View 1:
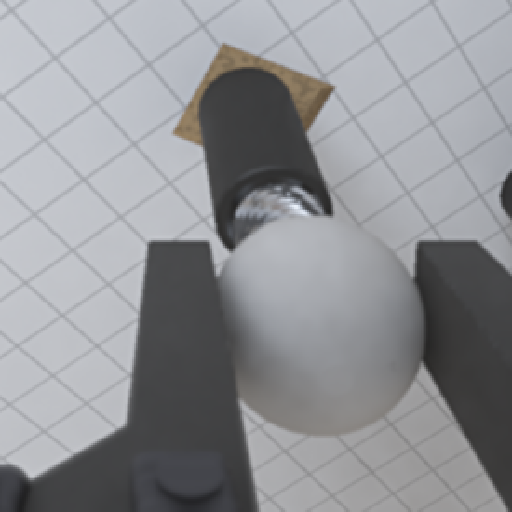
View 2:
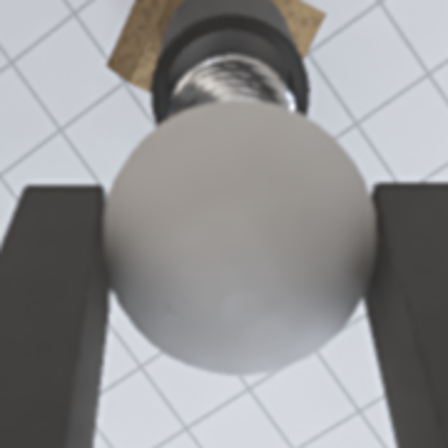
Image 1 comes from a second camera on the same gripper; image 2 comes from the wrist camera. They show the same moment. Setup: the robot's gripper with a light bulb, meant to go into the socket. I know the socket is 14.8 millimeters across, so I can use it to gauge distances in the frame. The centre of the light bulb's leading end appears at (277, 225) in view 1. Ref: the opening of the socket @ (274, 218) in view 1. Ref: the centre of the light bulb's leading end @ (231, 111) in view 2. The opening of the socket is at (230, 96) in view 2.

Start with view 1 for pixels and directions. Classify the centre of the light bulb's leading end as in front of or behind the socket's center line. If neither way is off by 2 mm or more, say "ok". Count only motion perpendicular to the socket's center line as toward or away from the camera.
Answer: ok
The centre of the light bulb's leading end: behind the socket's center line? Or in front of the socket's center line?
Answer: In front
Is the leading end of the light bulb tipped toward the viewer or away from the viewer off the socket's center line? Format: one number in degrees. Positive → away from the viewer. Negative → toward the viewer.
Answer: 11.3
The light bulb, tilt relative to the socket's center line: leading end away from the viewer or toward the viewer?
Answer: Away
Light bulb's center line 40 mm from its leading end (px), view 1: (333, 370)
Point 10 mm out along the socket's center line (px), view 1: (284, 257)
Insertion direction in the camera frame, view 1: [-0.01, -0.40, 0.92]
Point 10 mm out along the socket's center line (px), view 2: (231, 113)
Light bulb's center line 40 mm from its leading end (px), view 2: (242, 298)
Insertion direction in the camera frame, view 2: [0.01, -0.33, 0.94]
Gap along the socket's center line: 3 mm
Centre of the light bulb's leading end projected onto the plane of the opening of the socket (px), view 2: (231, 105)
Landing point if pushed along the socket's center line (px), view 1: (274, 212)
